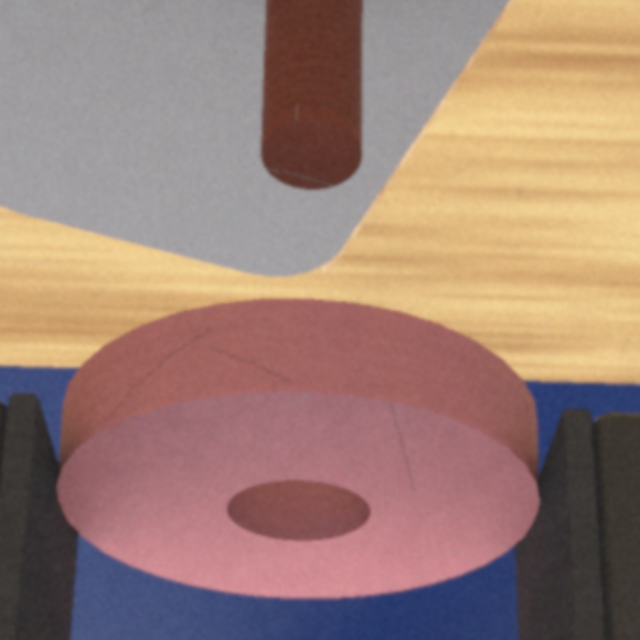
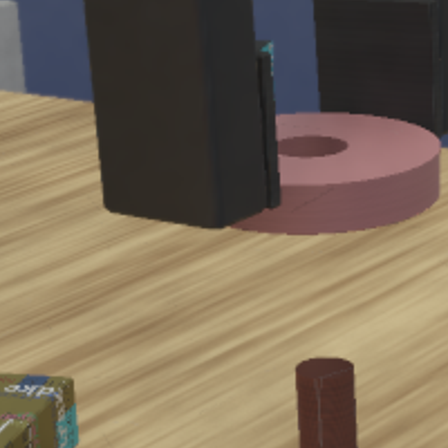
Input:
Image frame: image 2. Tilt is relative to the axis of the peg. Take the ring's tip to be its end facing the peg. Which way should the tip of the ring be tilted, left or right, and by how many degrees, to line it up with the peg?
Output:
Right, 2 degrees

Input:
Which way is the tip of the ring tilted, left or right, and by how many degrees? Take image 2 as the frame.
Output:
Left, 2 degrees

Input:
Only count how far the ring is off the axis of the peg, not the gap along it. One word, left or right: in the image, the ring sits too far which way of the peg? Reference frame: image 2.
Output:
left
